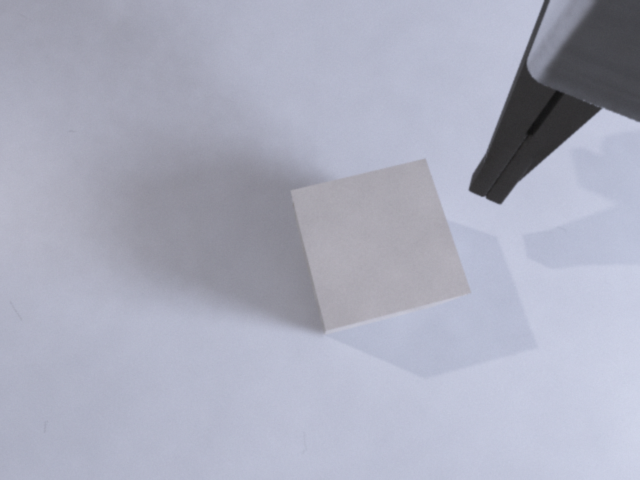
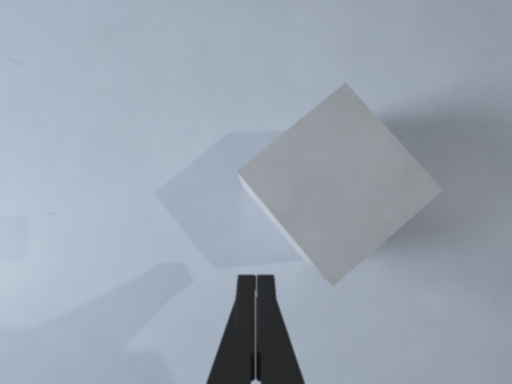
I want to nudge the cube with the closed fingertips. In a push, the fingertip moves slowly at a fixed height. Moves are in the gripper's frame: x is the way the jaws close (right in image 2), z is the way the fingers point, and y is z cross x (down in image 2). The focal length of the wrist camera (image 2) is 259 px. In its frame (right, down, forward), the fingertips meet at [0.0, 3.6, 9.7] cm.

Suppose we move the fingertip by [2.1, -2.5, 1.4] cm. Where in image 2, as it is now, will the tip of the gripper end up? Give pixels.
[311, 209]

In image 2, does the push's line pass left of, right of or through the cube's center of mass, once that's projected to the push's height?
Through it

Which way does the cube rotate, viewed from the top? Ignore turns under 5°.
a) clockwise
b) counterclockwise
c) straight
c
